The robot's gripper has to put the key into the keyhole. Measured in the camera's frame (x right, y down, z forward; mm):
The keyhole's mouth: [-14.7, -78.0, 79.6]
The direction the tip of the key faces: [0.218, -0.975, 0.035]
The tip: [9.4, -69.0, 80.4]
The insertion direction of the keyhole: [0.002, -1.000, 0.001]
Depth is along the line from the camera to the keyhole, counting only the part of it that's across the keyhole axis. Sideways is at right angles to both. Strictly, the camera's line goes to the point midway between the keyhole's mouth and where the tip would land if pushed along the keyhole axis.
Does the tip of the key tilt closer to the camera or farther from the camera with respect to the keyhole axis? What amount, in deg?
2 degrees farther

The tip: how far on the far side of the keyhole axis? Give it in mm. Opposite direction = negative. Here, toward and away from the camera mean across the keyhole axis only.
0.0

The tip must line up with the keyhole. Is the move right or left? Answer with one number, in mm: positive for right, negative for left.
-24.1

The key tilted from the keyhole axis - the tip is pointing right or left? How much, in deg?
13 degrees right
